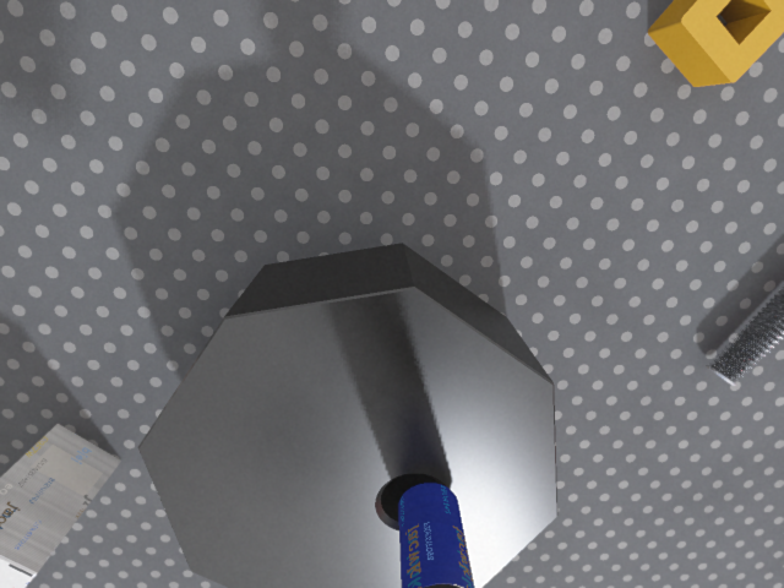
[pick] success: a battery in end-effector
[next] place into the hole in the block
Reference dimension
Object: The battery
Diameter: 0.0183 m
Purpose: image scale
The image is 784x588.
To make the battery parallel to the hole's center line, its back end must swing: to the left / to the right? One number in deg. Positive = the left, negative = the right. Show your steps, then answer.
Tip at (428, 506)
20 mm back along its center line: (435, 566)
If it were straight, that would be at (437, 566)
The difference has a component of 2.2 px to the left
At about 3.84 px/mm, that's 2.2 / 3.84 = 0.6 mm
Its back end leans asin(0.6 / 20) = 2° that way, so its tip points to the right
Answer: -2
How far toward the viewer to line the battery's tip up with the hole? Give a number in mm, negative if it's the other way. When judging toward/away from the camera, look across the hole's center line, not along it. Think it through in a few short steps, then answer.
Tip at (428, 506), hole at (413, 503)
Gap along the axis ≈ 3.8 mm
Pushed straight in, it lands at (427, 496)
Its miss has a component of 5.5 px toward the viewer
Scale that way ≈ 2.5 px/mm
Offset = 5.5 / 2.5 = 2.2 mm
Answer: -2.2
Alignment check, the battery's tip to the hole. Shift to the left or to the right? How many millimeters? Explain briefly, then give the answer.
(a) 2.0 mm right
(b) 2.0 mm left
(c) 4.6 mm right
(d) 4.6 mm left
Tip at (428, 506), hole at (413, 503)
Gap along the axis ≈ 3.8 mm
Pushed straight in, it lands at (427, 496)
Its miss has a component of 14.7 px to the right
Scale that way ≈ 3.22 px/mm
Offset = 14.7 / 3.22 = 4.6 mm
Answer: d
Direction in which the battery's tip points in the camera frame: [-0.01, -0.34, 0.94]
